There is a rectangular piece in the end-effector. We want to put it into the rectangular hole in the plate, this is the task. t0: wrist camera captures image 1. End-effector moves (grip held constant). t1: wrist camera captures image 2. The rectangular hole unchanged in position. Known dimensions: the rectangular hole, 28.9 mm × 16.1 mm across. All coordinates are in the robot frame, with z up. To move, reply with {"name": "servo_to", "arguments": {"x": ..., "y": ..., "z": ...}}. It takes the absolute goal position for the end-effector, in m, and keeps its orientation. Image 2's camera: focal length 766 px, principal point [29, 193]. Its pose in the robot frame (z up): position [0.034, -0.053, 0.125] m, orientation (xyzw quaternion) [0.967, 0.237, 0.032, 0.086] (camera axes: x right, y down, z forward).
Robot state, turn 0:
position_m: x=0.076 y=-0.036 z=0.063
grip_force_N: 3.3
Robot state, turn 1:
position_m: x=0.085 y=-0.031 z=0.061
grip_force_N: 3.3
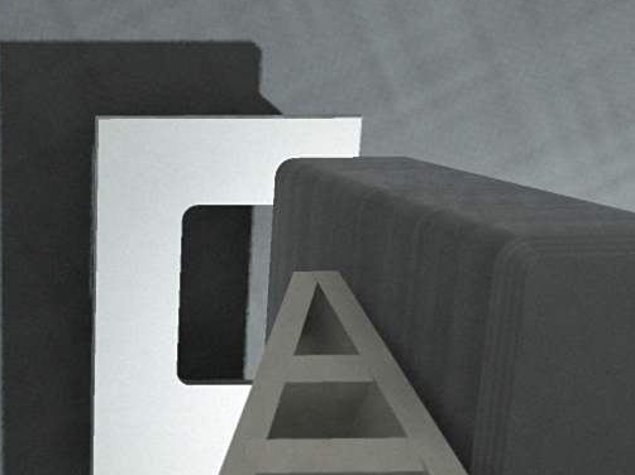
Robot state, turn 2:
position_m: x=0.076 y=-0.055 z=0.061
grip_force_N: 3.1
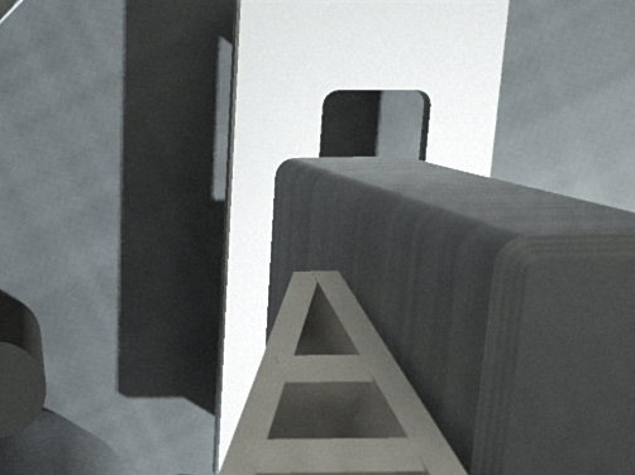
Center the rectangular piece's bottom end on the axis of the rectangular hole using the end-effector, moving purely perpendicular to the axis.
{"name": "servo_to", "arguments": {"x": 0.091, "y": -0.042, "z": 0.061}}
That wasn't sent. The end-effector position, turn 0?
x=0.076 y=-0.036 z=0.063
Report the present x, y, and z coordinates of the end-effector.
x=0.076 y=-0.055 z=0.061
